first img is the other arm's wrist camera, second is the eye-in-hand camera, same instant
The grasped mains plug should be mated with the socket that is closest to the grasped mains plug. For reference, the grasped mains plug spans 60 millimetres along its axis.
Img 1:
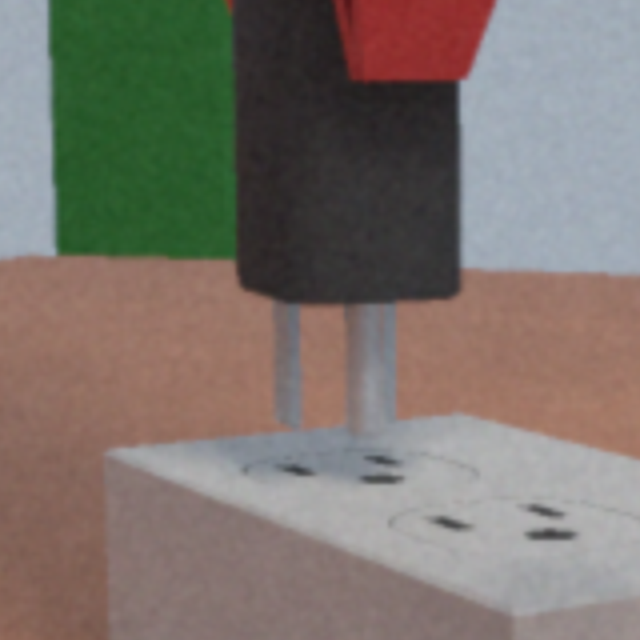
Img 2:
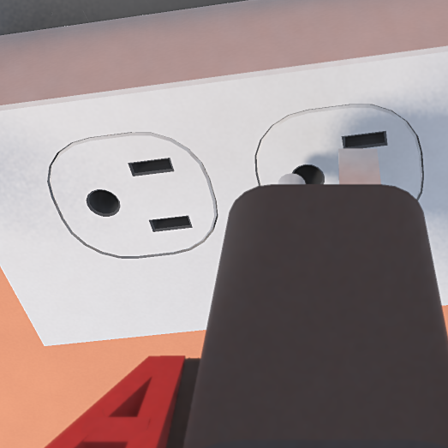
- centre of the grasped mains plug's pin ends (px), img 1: (349, 428)
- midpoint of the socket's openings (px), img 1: (359, 471)
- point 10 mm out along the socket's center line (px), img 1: (358, 394)
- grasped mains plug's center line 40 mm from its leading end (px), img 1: (345, 107)
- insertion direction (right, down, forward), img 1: [0.01, 0.99, 0.14]
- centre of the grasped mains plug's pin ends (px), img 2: (326, 183)
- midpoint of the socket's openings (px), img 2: (340, 175)
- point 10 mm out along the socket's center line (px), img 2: (341, 207)
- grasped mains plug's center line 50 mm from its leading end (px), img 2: (326, 431)
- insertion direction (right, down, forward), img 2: [0.00, -0.59, 0.81]
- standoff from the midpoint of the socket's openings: 6.2 mm
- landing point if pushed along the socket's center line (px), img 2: (326, 164)
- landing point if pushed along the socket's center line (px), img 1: (349, 476)
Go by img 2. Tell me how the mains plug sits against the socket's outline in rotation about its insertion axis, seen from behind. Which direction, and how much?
Clockwise, 8.1 degrees
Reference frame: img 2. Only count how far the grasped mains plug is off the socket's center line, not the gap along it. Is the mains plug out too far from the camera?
No
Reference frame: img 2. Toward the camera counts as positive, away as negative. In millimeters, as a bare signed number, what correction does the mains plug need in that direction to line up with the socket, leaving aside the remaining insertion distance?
-2.3
